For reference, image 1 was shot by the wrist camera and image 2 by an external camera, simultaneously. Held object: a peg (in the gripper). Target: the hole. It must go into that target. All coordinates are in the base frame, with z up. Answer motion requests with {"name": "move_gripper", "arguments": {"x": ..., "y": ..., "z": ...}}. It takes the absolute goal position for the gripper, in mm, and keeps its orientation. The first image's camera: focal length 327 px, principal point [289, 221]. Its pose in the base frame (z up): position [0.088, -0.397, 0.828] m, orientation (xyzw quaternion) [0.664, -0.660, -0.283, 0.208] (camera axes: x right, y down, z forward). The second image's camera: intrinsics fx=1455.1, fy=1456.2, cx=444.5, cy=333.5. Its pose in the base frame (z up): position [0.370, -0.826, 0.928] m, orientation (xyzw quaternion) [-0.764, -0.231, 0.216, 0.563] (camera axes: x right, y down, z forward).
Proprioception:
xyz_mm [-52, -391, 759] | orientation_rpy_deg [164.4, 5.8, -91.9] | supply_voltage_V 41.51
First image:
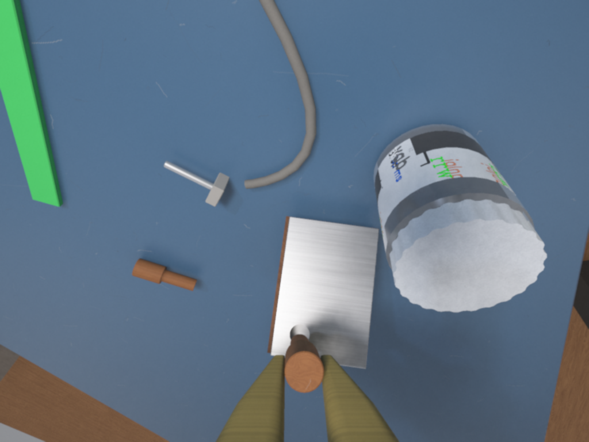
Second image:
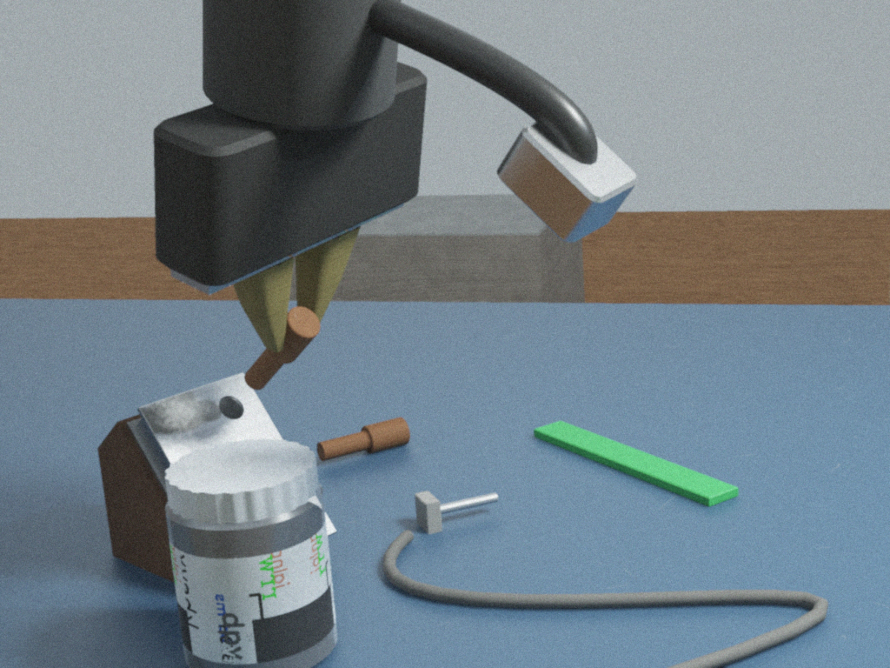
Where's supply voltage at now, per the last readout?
41.51 V
